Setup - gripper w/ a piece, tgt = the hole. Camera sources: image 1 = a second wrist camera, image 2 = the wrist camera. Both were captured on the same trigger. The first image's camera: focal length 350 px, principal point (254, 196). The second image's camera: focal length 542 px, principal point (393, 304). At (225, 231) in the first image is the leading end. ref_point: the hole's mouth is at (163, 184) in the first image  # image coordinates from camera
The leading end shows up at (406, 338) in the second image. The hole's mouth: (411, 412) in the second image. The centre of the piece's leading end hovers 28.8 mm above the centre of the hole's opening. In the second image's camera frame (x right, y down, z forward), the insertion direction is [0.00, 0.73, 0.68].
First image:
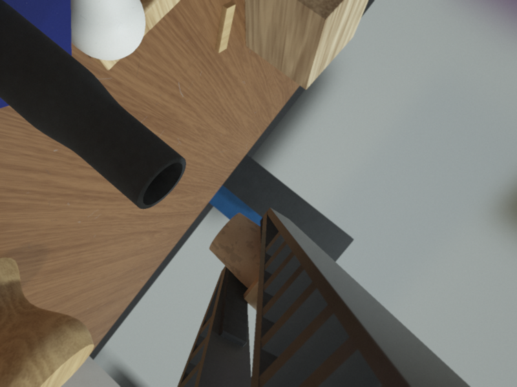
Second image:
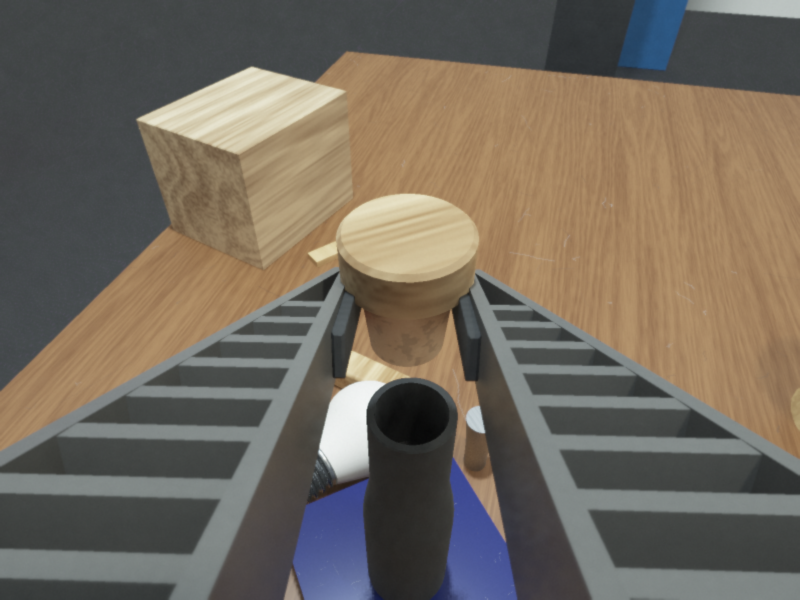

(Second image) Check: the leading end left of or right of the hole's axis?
left
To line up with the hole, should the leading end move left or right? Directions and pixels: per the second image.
right
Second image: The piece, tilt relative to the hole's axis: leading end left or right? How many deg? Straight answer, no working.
right, 1 degree
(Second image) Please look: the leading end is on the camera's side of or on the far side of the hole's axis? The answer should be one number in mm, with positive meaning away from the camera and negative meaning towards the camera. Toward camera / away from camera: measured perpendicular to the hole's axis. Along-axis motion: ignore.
-0.5
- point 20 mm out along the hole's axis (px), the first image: (204, 218)
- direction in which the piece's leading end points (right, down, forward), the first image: [-0.77, -0.62, 0.16]
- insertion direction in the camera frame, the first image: [-0.77, -0.62, 0.14]
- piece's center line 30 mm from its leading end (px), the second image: (407, 230)
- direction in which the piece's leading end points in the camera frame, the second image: [0.01, 0.72, 0.70]
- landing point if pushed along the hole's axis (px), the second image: (405, 413)
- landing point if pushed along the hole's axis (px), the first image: (165, 180)
